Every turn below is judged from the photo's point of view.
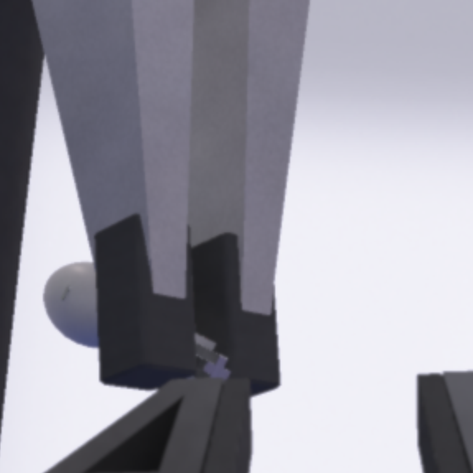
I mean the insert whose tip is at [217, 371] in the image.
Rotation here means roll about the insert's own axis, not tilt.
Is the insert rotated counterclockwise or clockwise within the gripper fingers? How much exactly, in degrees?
clockwise, 12 deg
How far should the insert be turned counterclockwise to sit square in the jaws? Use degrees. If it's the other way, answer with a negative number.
12
